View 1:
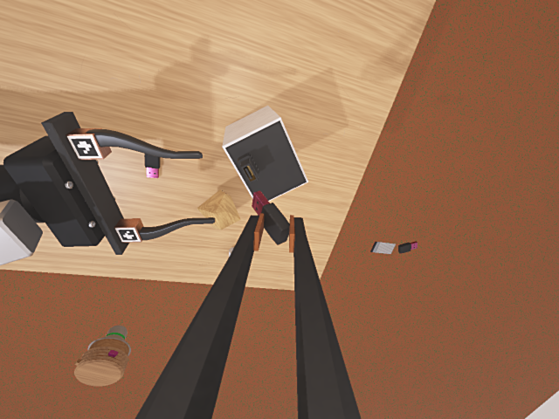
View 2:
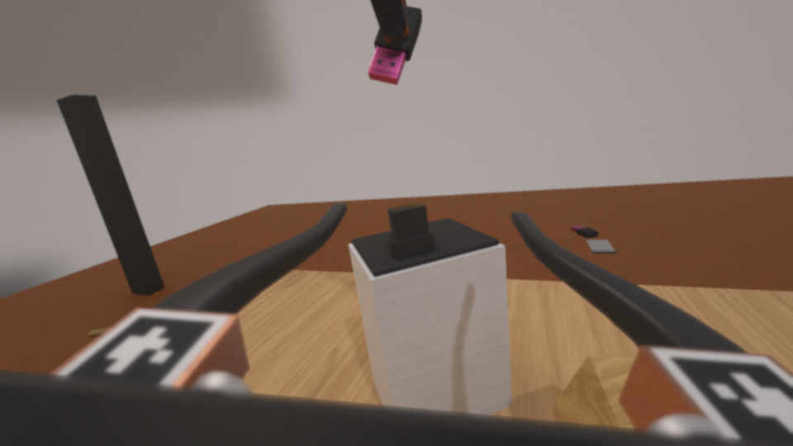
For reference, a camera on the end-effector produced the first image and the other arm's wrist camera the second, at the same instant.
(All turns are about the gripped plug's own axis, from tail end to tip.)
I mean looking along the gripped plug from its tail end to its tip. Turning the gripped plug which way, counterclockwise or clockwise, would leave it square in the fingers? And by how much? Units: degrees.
Counterclockwise, 12°
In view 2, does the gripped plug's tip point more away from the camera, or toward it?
Toward
